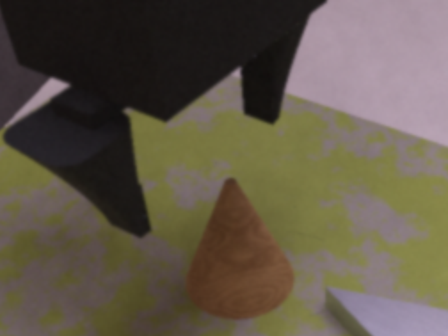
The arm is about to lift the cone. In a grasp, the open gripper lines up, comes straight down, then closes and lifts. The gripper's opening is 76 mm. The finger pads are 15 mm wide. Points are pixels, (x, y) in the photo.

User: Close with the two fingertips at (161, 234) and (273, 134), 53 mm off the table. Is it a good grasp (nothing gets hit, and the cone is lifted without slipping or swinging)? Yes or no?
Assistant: Yes
